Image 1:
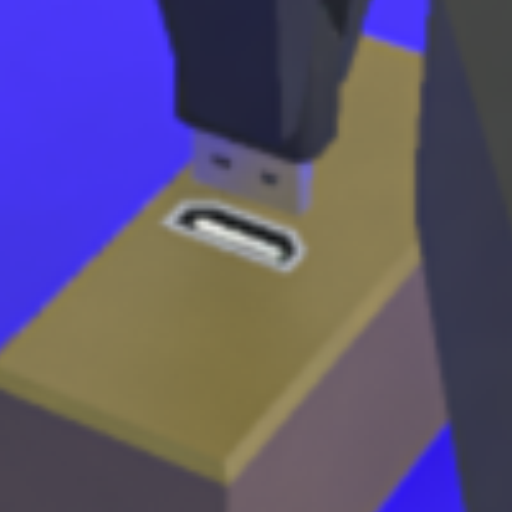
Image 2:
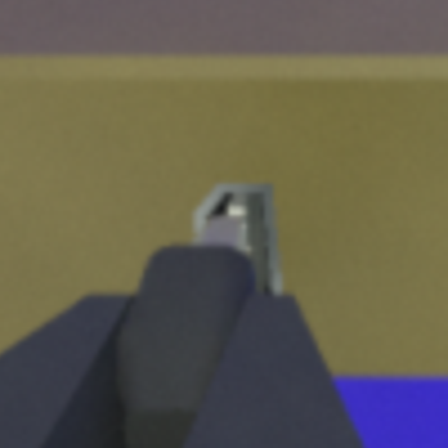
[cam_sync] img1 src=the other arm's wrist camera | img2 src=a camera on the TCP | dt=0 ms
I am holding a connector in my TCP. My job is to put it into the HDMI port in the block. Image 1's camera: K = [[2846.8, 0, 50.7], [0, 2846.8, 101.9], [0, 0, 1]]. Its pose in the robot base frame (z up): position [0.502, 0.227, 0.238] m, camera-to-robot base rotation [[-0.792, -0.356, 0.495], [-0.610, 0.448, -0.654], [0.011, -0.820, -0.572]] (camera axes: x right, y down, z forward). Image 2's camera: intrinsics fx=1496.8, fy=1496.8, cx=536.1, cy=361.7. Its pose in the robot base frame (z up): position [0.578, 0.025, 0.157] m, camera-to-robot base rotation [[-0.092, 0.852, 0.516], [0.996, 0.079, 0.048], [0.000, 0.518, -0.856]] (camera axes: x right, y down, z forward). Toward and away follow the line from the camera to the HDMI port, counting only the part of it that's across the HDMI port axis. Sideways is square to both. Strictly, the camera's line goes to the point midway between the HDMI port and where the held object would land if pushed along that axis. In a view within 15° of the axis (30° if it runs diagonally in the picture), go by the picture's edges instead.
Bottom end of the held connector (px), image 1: (254,189)
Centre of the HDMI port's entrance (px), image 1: (238,232)
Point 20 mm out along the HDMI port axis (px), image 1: (247,90)
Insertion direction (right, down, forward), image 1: [-0.01, 0.82, 0.57]
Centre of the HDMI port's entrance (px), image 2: (240,268)
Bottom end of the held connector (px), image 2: (226,288)
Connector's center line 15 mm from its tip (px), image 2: (200,383)
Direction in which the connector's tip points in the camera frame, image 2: [-0.04, -0.53, 0.85]
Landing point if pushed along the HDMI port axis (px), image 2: (239,251)
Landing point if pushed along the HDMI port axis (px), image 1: (250,237)
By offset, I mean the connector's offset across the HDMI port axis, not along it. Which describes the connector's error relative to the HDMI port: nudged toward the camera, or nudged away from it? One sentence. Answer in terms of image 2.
It's nudged toward the camera.
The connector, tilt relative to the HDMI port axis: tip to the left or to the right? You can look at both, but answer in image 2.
Left
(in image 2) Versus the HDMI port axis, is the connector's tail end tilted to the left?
No
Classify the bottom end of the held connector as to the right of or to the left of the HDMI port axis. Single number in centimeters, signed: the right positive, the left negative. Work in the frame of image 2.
-0.1
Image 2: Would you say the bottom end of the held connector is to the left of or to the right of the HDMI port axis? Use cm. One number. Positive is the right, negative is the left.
-0.1
